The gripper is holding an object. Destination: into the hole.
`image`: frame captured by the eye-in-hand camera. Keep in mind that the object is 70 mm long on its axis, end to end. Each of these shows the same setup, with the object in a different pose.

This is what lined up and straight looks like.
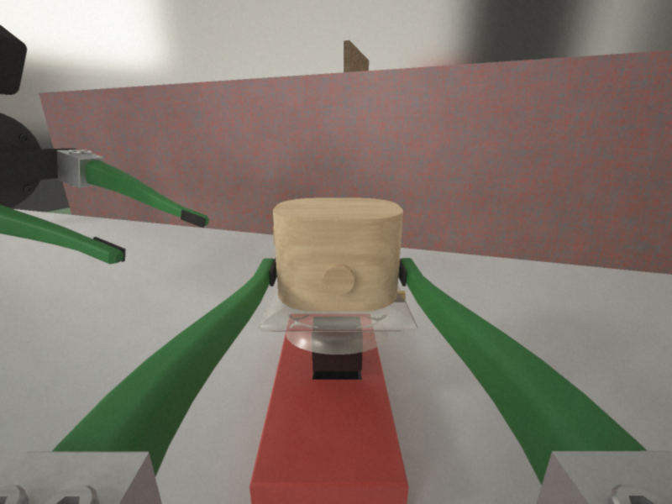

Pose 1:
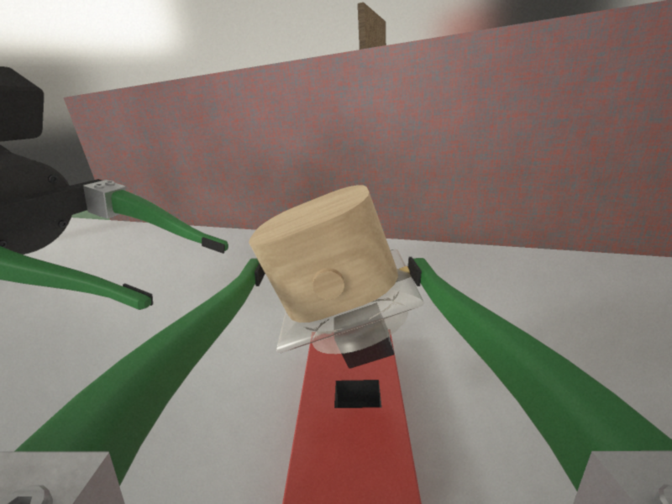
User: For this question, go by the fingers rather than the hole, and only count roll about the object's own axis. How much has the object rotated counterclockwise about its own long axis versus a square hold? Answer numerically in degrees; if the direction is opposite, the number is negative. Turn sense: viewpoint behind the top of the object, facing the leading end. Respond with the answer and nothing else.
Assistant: 0
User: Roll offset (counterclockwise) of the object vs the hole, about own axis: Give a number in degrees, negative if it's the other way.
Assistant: 3
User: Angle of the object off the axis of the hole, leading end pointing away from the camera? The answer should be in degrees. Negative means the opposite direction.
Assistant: 0
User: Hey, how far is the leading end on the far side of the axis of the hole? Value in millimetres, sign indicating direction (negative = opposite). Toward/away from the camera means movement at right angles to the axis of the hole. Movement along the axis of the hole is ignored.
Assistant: 4

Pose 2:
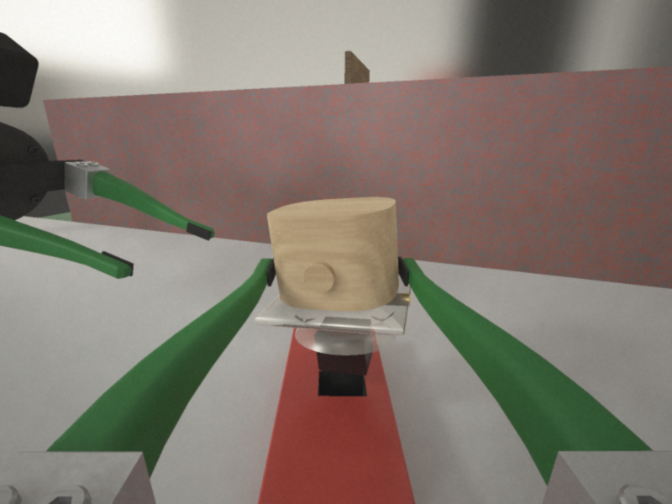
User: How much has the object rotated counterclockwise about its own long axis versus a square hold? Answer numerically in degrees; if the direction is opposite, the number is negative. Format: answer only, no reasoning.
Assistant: -17
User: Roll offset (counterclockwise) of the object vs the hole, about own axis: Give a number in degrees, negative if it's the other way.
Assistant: -17
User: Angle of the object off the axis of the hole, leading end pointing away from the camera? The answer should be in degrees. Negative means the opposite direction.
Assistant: -1
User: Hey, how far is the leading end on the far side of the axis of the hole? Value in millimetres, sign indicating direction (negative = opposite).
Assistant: 0

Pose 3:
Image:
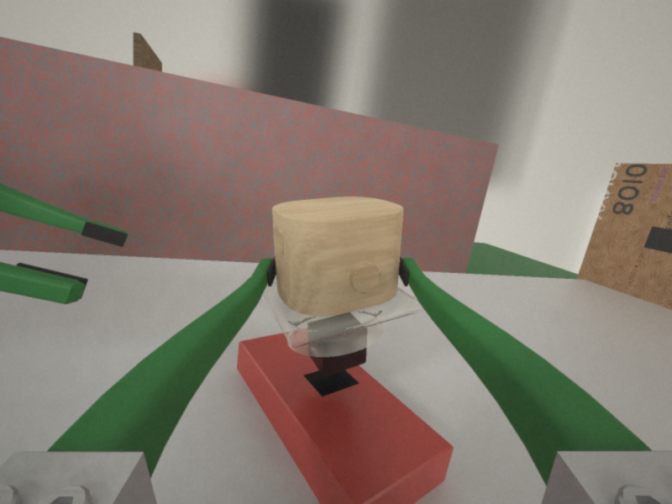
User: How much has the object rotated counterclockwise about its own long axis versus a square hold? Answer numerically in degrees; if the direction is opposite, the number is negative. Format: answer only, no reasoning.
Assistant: 26
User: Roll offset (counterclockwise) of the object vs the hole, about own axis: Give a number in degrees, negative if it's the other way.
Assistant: -9
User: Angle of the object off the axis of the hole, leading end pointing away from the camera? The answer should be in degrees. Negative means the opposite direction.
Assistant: 7
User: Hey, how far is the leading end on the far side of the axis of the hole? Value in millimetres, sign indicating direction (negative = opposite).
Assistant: -3

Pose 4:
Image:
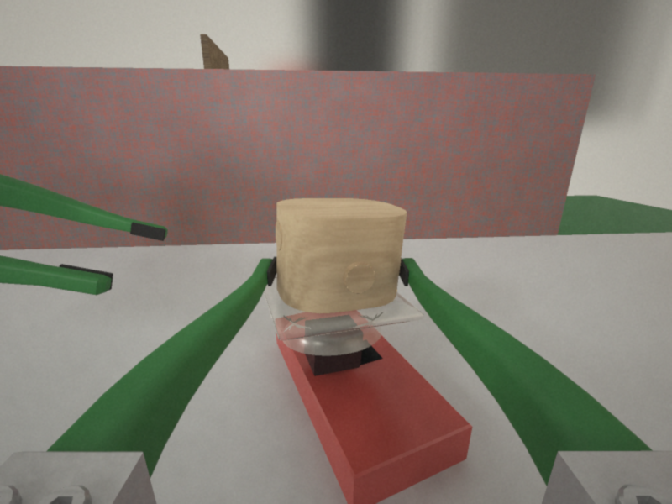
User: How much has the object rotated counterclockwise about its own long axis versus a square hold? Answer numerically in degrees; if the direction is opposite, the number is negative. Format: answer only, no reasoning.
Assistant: 19
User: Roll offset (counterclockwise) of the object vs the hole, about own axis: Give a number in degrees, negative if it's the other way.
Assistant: -4
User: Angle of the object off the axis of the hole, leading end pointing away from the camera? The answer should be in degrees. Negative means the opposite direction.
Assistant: -1
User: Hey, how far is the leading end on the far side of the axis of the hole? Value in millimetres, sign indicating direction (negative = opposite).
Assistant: -10

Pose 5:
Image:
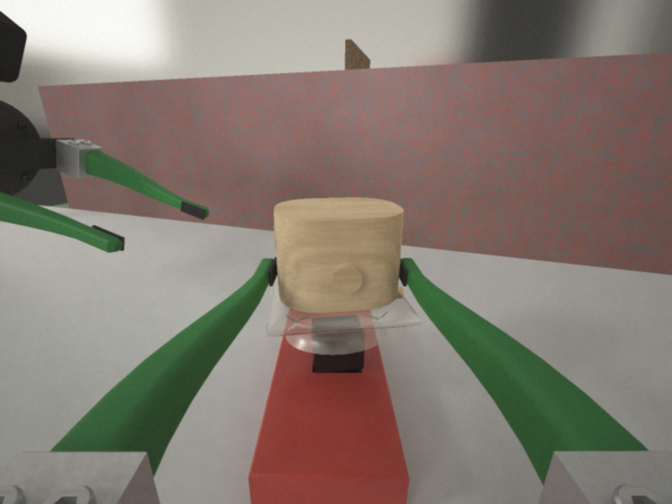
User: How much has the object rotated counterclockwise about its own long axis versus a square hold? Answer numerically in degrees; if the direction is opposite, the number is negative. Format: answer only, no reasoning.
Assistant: 7
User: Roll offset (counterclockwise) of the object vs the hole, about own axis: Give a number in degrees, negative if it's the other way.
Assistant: 7
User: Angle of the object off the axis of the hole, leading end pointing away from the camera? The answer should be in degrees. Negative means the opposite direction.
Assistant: 0
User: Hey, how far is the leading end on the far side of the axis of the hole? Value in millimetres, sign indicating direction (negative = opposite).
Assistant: 0

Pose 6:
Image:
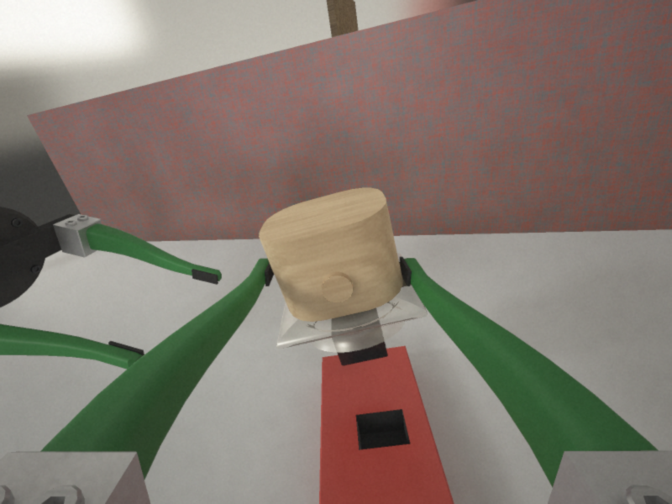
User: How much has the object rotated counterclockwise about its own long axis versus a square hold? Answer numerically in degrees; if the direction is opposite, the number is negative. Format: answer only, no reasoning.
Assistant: 1
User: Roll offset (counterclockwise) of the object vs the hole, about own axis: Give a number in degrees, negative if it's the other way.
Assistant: 0
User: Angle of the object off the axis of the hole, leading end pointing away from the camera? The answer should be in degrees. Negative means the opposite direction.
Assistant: 0
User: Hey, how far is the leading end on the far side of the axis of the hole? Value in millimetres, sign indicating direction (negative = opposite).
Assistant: 22

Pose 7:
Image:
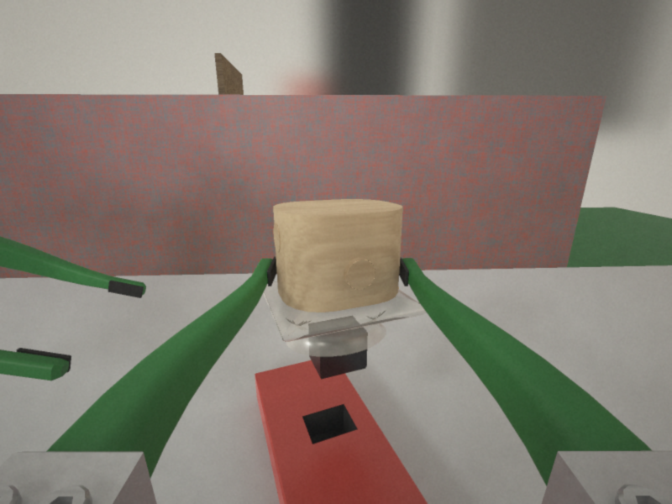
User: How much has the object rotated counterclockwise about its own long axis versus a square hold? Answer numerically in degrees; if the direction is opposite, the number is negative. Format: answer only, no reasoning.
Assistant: 20
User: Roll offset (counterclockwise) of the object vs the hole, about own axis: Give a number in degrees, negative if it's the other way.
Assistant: -1
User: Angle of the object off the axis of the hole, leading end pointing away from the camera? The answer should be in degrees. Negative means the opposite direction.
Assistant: -2
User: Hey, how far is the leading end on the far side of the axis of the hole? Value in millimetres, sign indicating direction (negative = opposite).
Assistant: 3
